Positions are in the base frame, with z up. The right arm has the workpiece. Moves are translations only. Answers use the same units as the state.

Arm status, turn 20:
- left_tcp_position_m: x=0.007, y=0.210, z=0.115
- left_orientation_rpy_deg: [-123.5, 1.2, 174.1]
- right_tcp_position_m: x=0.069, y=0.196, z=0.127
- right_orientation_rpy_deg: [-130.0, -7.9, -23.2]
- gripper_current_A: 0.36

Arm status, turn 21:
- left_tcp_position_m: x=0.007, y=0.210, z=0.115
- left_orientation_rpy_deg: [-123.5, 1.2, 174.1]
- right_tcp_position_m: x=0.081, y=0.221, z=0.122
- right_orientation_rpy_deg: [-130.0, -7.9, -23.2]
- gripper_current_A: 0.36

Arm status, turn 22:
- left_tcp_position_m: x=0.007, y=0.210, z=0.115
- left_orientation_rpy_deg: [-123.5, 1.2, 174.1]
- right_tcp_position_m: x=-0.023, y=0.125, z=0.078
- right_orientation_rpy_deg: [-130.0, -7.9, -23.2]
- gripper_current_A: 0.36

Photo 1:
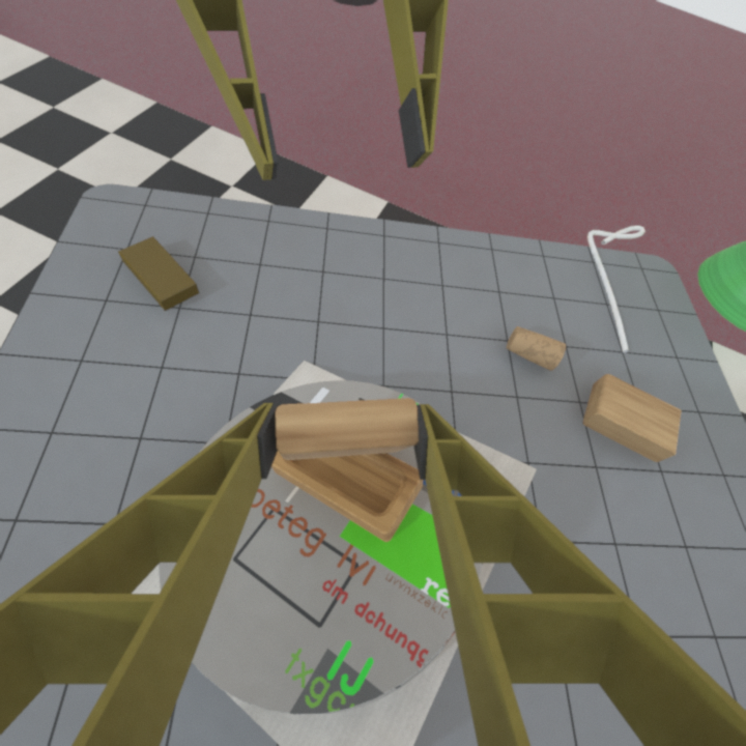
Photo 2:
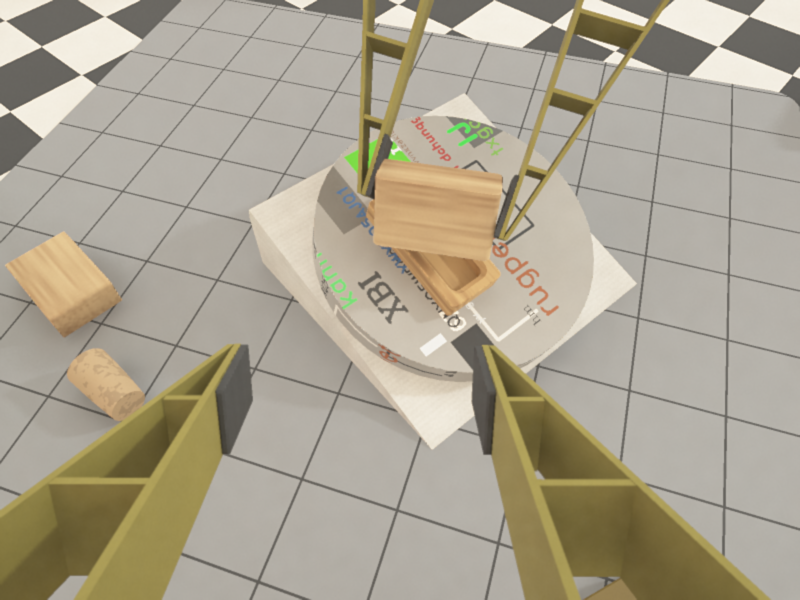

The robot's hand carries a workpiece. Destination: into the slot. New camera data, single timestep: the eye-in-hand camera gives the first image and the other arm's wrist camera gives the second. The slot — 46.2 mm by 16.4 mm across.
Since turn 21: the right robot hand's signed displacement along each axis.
x=-0.104, y=-0.096, z=-0.044
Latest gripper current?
0.36 A
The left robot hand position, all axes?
x=0.007, y=0.210, z=0.115
